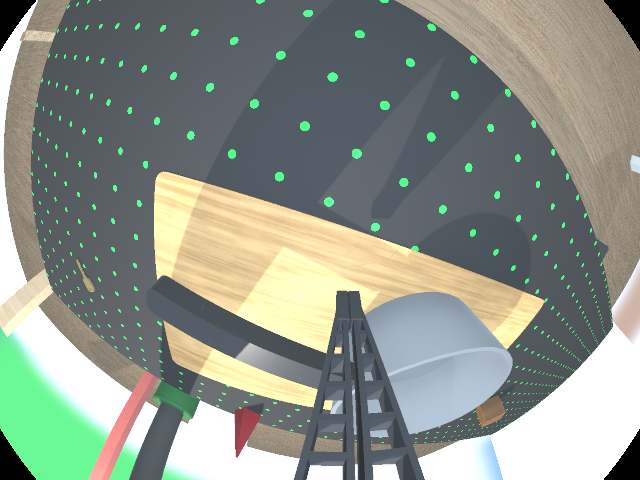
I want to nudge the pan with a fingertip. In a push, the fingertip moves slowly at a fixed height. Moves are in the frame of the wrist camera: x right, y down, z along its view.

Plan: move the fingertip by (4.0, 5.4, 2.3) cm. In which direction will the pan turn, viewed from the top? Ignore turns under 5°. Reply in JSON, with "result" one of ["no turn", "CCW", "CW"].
{"result": "no turn"}

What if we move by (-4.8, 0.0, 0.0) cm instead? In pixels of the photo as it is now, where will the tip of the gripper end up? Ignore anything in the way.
(259, 296)
